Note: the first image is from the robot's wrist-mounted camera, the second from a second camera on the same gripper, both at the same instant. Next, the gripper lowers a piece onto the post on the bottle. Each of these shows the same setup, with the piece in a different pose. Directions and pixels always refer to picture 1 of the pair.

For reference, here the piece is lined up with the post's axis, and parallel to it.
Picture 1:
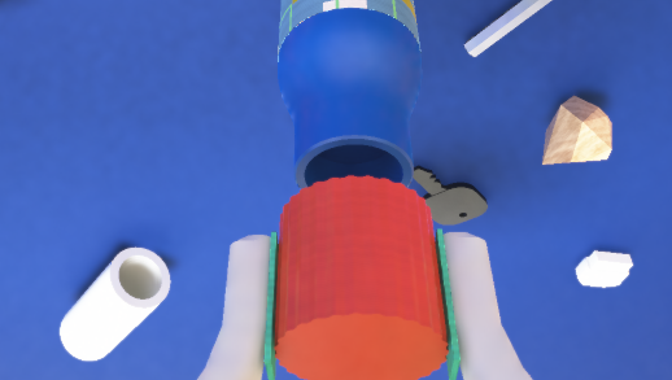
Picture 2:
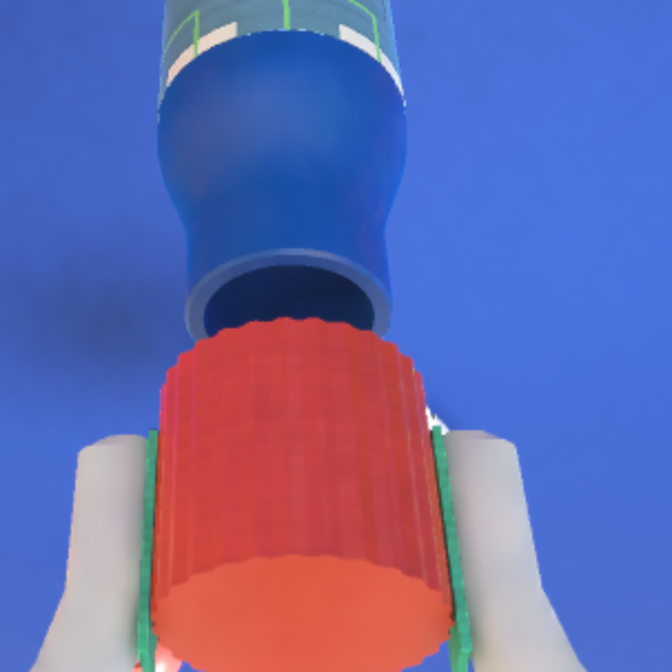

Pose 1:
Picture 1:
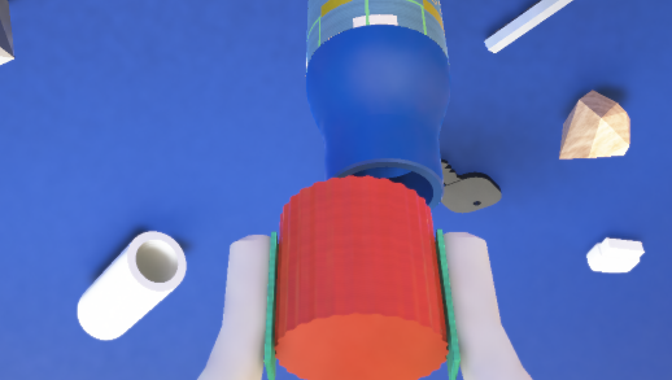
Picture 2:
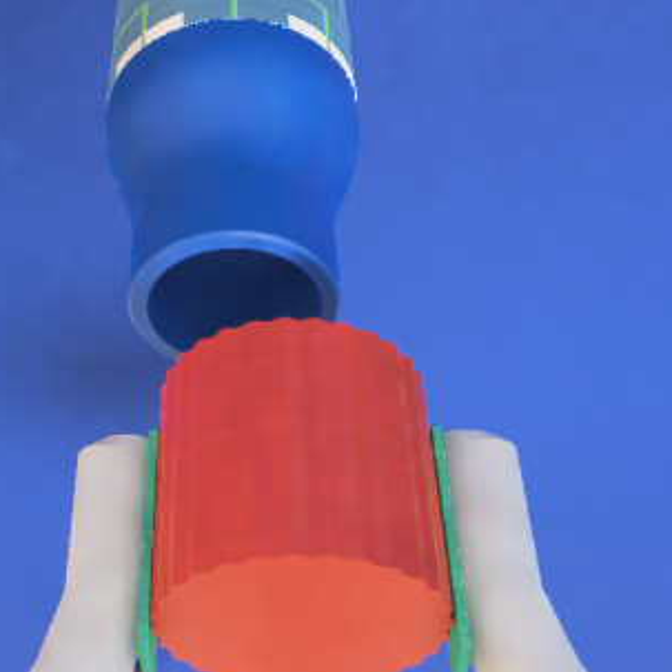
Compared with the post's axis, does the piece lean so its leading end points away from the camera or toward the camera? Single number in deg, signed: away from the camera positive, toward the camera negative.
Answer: 3
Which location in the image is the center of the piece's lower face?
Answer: (355, 221)
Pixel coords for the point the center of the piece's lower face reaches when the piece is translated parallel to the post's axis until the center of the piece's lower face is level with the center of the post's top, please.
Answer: (354, 182)
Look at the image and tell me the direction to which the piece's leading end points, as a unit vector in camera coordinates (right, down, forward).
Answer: [0.03, -0.72, 0.70]

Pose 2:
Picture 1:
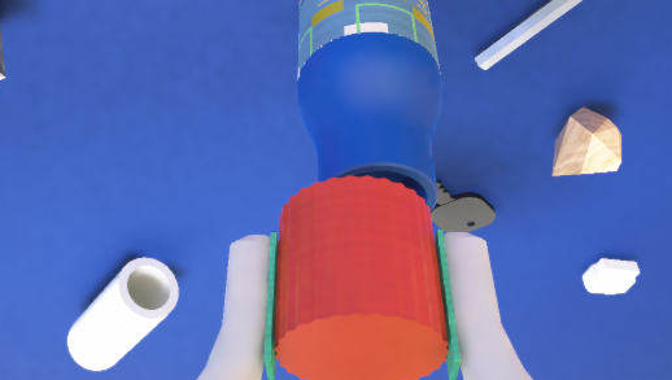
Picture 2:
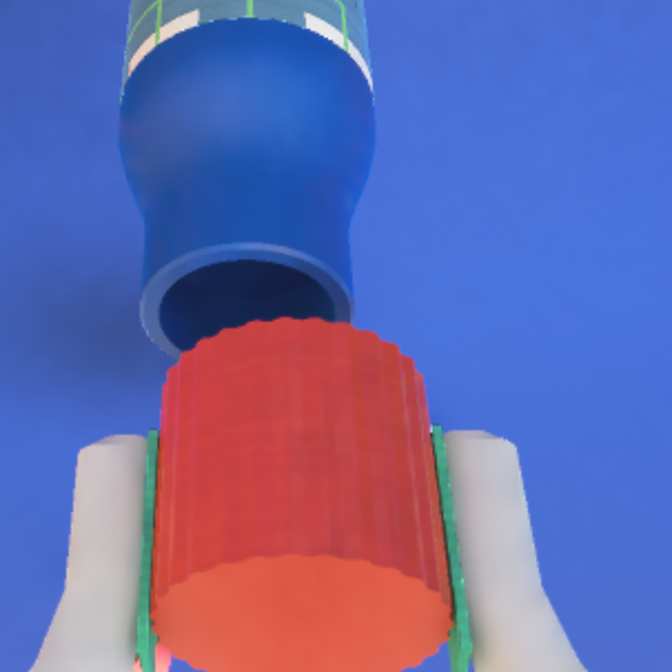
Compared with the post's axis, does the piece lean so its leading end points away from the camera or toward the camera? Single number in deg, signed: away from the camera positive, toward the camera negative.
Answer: 0
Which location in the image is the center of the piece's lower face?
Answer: (354, 221)
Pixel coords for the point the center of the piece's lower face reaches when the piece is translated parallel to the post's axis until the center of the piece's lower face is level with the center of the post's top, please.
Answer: (353, 188)
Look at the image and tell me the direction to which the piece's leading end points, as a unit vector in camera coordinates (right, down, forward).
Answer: [0.02, -0.72, 0.69]

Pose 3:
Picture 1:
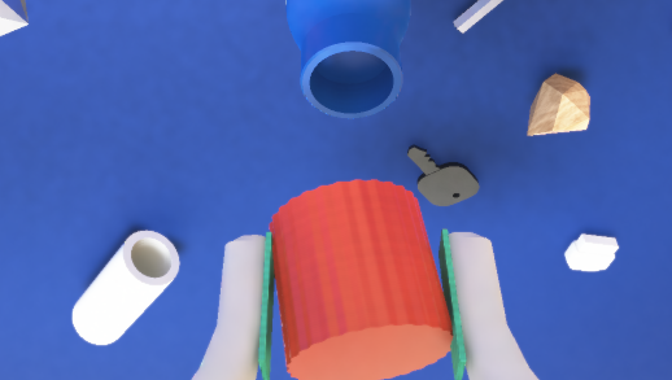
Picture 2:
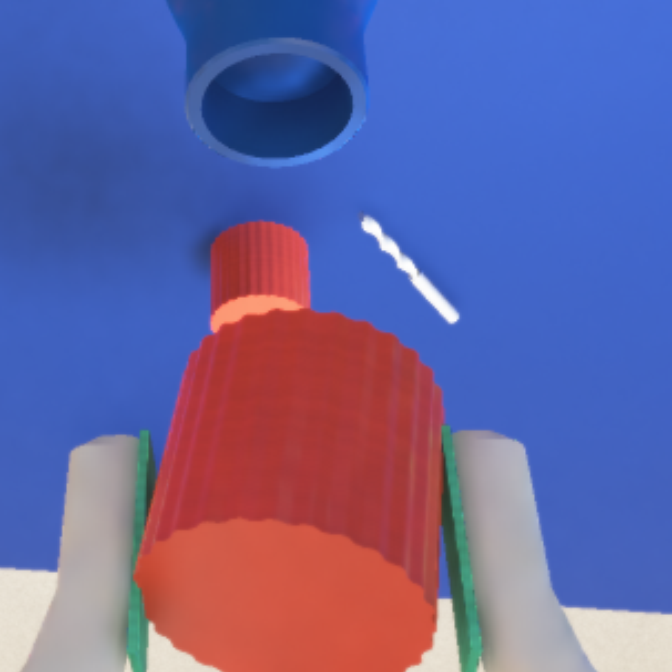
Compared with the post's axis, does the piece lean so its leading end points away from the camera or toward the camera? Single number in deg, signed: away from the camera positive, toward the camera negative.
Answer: -10
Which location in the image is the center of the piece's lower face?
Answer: (343, 219)
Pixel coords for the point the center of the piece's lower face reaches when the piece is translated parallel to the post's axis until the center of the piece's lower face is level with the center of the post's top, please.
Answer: (339, 74)
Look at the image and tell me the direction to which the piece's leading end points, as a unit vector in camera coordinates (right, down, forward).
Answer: [-0.13, -0.78, 0.62]

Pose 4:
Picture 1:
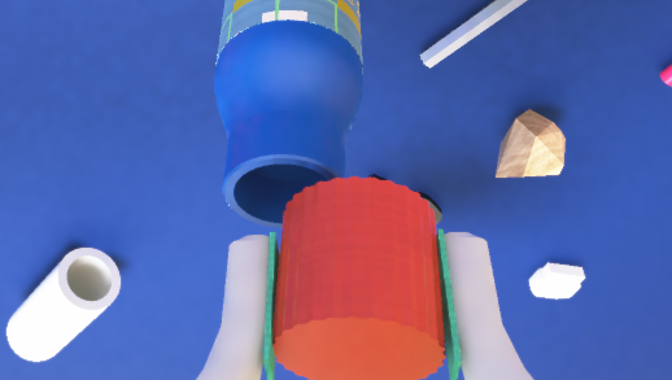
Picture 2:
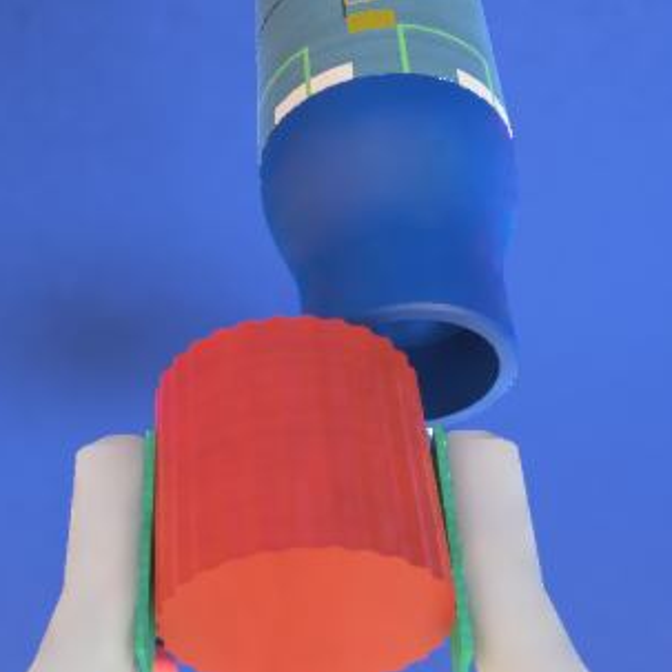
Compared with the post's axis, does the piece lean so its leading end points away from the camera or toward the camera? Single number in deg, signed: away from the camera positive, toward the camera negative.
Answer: -1
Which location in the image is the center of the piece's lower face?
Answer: (358, 220)
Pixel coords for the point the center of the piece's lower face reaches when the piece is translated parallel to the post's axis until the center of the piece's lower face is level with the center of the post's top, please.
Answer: (357, 200)
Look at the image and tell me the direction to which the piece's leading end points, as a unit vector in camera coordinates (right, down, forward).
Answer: [0.07, -0.74, 0.67]

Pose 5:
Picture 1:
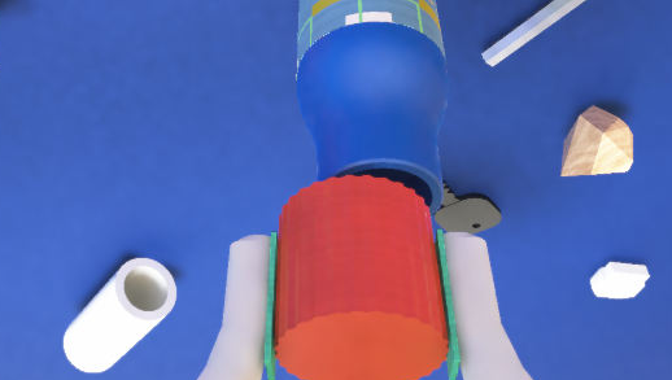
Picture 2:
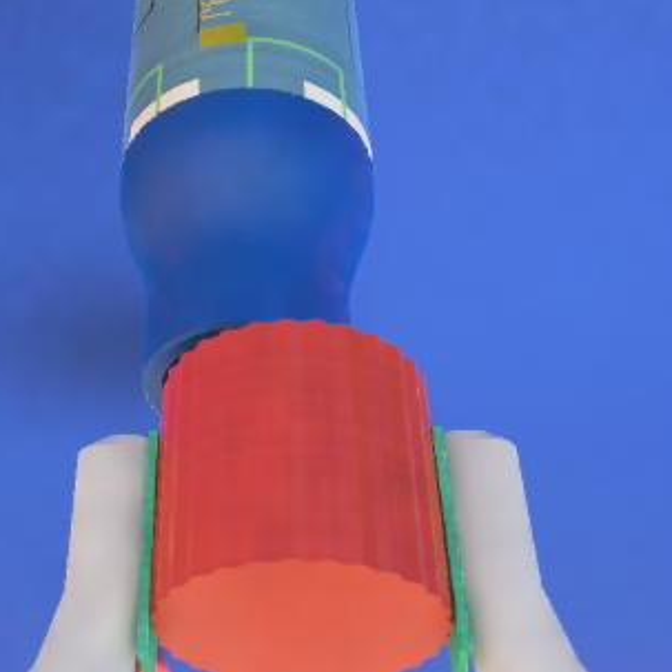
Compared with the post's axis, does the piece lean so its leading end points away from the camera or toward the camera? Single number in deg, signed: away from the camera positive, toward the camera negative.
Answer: 1
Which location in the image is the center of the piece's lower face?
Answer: (354, 221)
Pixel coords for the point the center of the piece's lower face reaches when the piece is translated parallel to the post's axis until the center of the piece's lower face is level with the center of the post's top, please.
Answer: (353, 208)
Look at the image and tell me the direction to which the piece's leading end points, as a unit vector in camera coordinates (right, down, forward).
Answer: [0.02, -0.71, 0.71]
